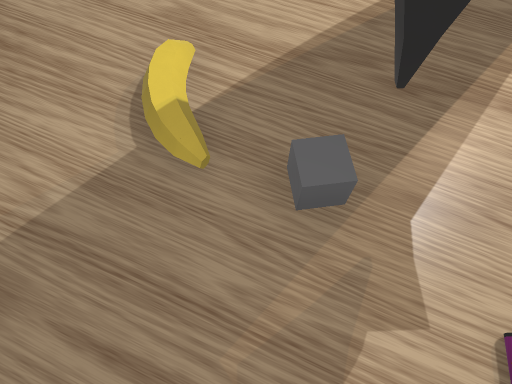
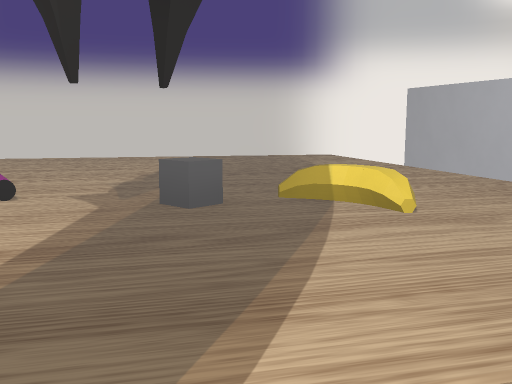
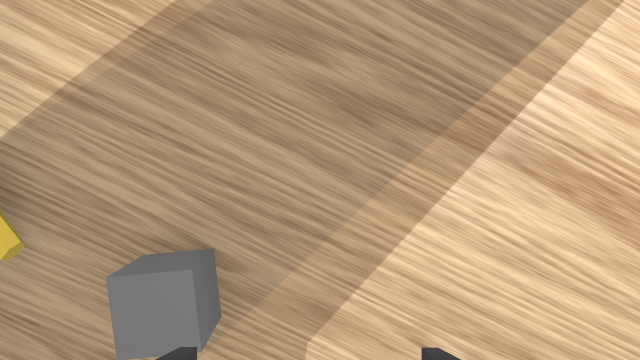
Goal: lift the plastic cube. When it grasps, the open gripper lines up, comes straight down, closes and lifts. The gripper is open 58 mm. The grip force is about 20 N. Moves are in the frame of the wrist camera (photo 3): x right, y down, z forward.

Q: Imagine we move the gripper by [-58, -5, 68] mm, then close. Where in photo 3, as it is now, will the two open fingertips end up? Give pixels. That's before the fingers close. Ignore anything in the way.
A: [112, 271] and [247, 272]

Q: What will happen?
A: It's held firmly, and lifts cleanly.
